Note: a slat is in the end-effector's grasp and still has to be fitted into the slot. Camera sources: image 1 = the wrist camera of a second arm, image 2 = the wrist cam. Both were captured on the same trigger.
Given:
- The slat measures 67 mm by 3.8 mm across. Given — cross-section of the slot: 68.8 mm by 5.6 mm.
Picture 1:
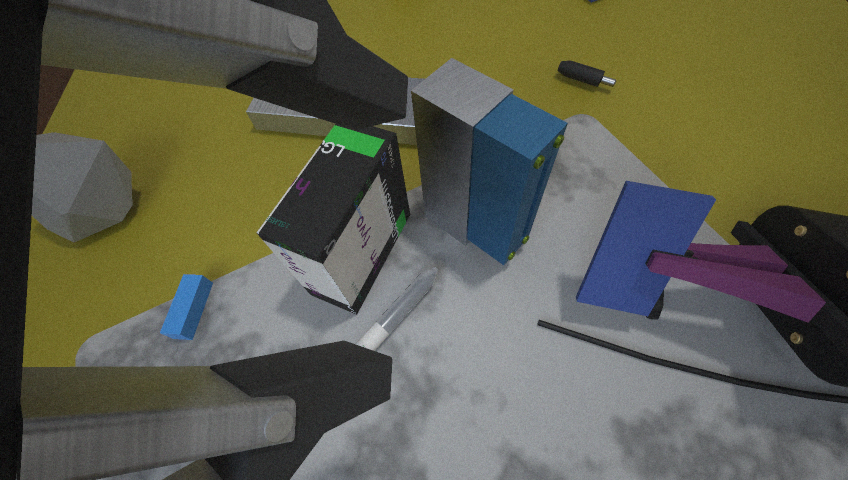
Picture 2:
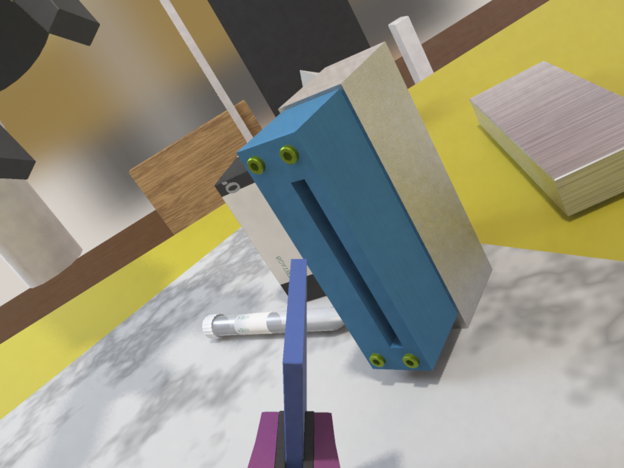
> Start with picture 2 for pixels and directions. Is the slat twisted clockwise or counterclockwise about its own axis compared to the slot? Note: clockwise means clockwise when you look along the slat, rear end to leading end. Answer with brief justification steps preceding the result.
Across its leading end, its midline runs from (292, 360) to (306, 360)
Matched to the slot, that would run from (293, 362) to (305, 357)
So it's rolled about 30° clockwise
=> clockwise

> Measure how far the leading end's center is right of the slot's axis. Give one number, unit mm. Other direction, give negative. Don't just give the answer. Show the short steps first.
Leading end at (299, 360), slot at (350, 270)
Gap along the axis ≈ 36.5 mm
Pushed straight in, it lands at (356, 274)
Its miss has a component of 6.9 px right
Scale that way ≈ 3.16 px/mm
Offset = 6.9 / 3.16 = 2.2 mm
=> 2.2

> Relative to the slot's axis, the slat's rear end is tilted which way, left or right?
right

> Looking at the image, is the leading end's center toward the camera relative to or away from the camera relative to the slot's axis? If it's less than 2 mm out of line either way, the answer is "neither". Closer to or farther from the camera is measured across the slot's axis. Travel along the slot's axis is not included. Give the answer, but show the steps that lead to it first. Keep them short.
Picture 2: leading end at (299, 360), slot at (350, 270)
Picture 1: leading end at (598, 246), slot at (533, 204)
Let g be the gap along the axis, d the offset away from picture 2's camera, and s the offset to the right in picture 2
s ≈ 2.2 mm
In picture 2 it looks 28.4 mm out along the axis: 0.77 g + 0.64 d - 0.01 s = 28.4
In picture 1 it looks 0.2 mm across the axis (down is positive): 1.0 d - 0.05 s = 0.2
Solving: g = 36.7 mm, d = 0.3 mm
=> neither

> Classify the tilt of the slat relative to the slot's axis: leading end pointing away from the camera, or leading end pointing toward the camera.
away

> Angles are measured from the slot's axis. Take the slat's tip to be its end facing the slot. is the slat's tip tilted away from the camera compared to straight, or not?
yes
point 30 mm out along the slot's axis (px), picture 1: (586, 238)
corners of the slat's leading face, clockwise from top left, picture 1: (625, 180), (627, 183), (576, 301), (575, 296)
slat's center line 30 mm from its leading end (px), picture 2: (295, 452)
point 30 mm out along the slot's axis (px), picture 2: (305, 338)
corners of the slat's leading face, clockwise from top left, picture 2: (291, 258), (306, 258), (306, 441), (294, 441)
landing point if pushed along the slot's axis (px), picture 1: (534, 205)
